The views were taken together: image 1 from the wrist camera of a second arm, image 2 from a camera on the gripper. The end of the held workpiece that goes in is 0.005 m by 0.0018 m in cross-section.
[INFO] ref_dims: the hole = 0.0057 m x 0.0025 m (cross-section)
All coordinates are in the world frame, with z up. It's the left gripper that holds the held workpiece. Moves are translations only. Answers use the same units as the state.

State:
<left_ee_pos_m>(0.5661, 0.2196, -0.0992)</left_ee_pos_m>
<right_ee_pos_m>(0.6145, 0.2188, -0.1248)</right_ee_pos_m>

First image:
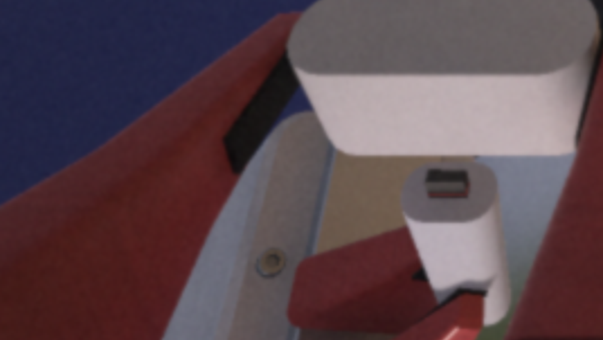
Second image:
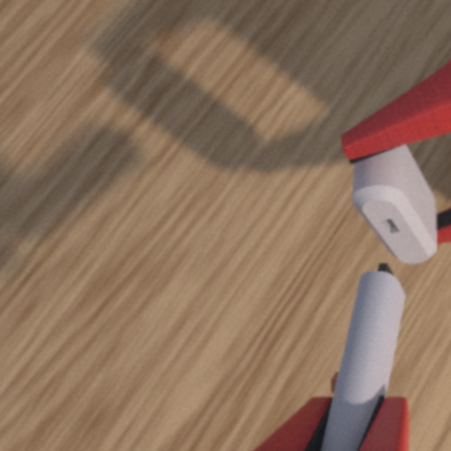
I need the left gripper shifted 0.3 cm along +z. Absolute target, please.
(0.5661, 0.2196, -0.0962)
